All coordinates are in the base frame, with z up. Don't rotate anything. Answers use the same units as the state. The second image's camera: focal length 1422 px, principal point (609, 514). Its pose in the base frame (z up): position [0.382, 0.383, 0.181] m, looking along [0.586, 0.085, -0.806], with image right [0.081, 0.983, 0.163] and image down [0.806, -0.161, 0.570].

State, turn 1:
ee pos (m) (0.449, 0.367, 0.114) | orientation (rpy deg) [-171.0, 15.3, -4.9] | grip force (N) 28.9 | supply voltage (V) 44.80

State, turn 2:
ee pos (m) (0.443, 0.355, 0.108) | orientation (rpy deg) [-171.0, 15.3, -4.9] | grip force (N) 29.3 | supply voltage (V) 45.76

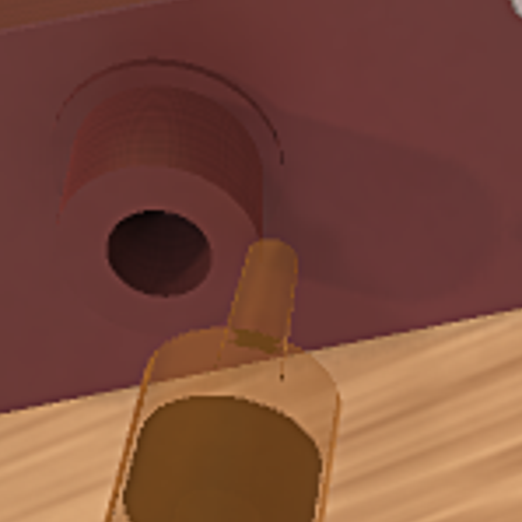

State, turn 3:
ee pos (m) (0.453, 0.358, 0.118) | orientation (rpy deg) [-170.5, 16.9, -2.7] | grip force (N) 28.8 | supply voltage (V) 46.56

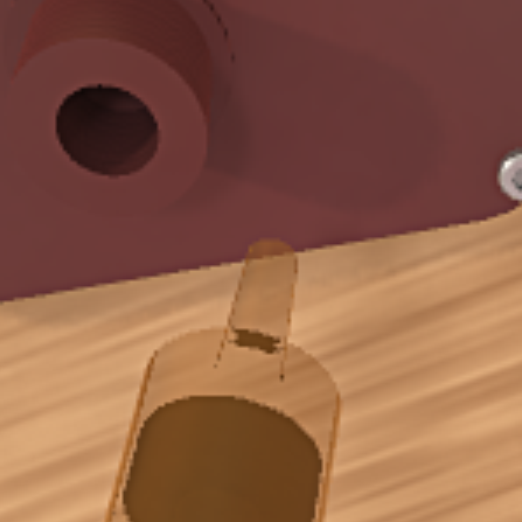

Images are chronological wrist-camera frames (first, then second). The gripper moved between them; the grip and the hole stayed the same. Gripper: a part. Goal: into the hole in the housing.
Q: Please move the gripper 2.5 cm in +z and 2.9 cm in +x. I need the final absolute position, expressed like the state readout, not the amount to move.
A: (0.482, 0.358, 0.143)

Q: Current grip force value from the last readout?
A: 28.8 N
